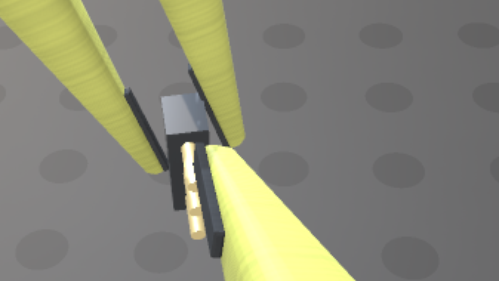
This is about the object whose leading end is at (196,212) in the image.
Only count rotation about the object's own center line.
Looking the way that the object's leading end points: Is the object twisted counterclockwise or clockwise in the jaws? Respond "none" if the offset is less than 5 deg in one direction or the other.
Counterclockwise
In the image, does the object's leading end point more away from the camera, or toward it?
Toward
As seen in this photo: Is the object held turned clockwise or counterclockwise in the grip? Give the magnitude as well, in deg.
Clockwise, 19 deg
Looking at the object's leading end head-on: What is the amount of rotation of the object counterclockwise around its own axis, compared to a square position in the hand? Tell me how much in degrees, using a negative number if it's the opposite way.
-19
